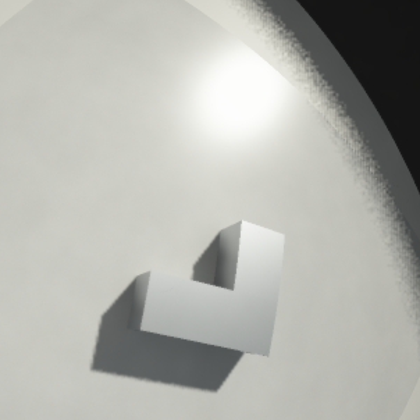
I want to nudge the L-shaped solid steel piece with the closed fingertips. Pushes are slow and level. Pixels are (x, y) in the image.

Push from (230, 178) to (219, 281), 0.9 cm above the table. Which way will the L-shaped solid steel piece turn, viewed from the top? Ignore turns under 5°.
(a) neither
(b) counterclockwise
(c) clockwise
a
